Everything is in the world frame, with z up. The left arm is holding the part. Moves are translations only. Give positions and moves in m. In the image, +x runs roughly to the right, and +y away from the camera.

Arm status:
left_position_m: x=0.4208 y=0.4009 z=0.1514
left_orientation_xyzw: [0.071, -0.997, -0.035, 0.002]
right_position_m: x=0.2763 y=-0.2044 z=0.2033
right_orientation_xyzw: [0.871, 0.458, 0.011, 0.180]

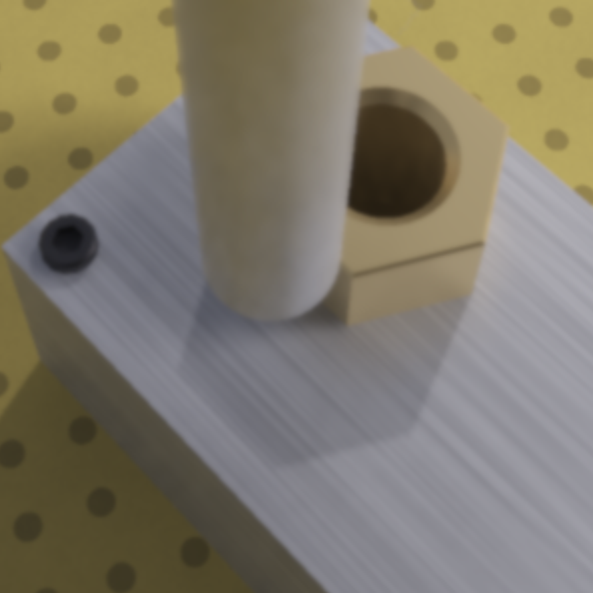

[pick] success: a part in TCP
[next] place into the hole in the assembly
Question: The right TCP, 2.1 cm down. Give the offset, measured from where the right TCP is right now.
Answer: x=0.0000 y=0.0000 z=-0.0210
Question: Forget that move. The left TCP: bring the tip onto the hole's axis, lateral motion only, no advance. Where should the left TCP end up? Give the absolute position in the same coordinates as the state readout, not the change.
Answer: x=0.4306 y=0.4197 z=0.1514
